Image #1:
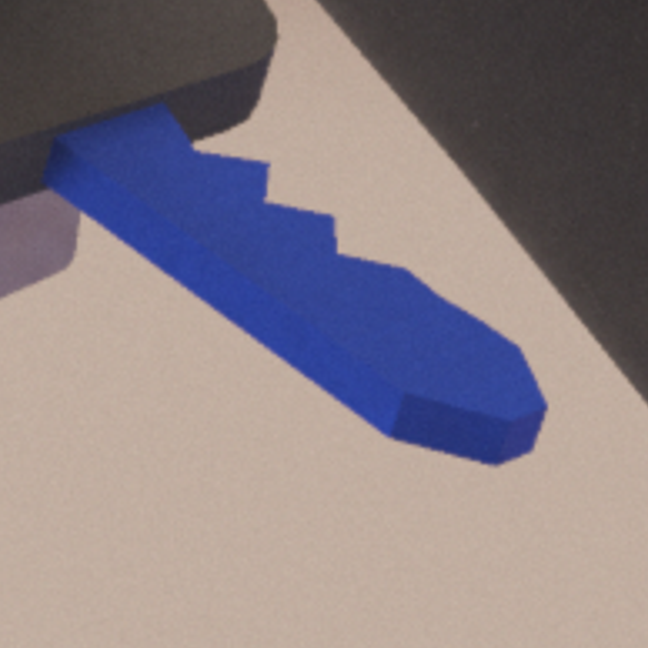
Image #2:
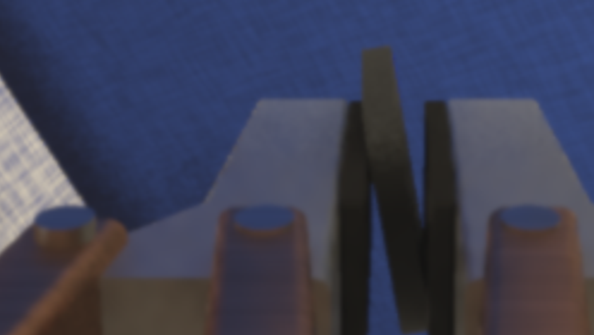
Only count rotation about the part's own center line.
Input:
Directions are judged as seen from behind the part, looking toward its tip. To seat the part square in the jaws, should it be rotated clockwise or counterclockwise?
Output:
clockwise
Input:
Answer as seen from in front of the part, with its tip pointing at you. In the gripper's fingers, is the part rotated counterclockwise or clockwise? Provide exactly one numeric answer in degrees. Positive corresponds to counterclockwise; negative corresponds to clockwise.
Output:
-9
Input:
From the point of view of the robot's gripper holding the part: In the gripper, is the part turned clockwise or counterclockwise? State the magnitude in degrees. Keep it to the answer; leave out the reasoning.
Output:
counterclockwise, 9°
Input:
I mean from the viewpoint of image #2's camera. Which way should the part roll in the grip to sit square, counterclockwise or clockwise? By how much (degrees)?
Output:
clockwise, 9°
